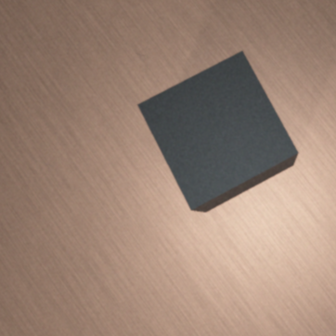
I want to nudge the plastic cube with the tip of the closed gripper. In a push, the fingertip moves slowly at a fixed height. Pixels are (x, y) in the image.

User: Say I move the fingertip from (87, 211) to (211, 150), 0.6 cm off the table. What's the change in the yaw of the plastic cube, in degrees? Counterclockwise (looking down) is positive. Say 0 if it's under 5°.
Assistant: 0

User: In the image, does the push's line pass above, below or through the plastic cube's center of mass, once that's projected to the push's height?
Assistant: Through it

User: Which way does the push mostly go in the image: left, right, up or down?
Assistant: right
